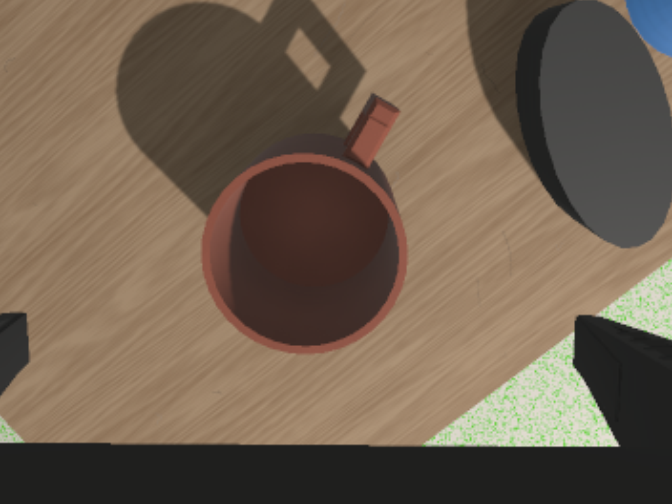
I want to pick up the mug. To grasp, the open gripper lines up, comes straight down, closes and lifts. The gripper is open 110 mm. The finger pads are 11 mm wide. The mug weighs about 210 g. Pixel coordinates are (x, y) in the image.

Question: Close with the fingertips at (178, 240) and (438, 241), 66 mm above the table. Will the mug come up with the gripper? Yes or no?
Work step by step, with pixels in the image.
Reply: Way in: clear.
The fingers overlap it by 13 mm from their tips.
Width at the pads: 82 mm
Once gripped, the pads press on it head-on.
Weight: about 210 g
Center of mass: (316, 217), 8 mm horizontally from the middle of where it's gripped
The pads can hold that.
Answer: Yes
